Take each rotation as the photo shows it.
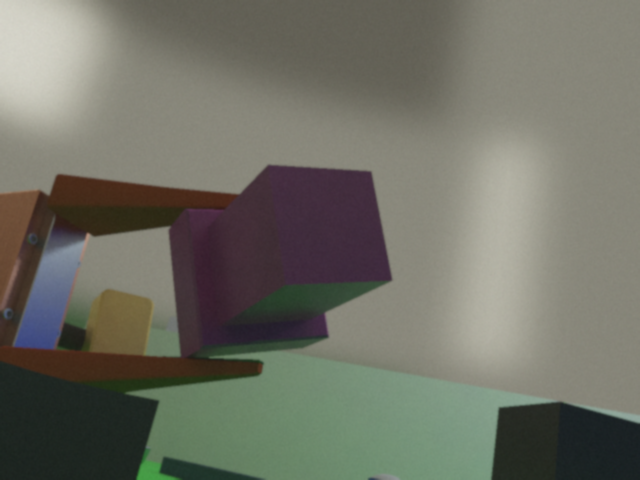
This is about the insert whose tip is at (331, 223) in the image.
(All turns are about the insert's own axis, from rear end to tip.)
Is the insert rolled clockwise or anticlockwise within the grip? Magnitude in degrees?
anticlockwise, 18 degrees
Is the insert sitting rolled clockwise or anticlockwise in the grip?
anticlockwise
